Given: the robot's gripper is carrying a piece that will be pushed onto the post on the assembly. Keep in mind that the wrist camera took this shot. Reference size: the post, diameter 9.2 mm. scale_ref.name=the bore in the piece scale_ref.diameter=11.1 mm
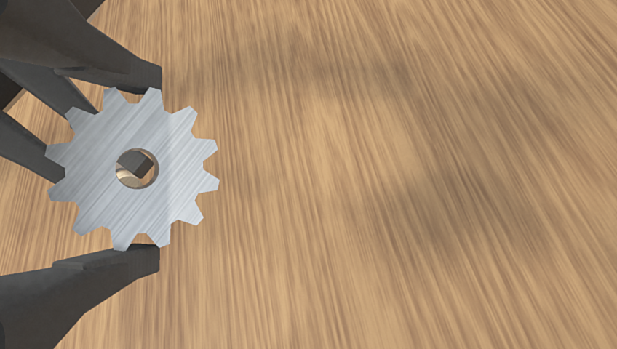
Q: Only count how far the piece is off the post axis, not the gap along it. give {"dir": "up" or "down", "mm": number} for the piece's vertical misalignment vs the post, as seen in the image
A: {"dir": "up", "mm": 7.0}
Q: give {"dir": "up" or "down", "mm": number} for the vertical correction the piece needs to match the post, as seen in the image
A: {"dir": "down", "mm": 7.0}
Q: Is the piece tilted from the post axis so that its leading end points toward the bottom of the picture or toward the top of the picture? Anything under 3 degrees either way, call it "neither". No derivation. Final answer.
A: neither
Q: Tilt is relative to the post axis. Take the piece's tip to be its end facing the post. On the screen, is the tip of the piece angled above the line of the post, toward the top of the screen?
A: No
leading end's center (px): x=135, y=168
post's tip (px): x=128, y=191
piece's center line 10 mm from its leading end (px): x=136, y=168
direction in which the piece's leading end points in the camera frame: [-0.37, -0.01, 0.93]
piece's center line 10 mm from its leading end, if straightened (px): x=137, y=170
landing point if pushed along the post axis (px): x=134, y=168
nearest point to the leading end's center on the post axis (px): x=129, y=192
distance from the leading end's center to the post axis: 7.3 mm
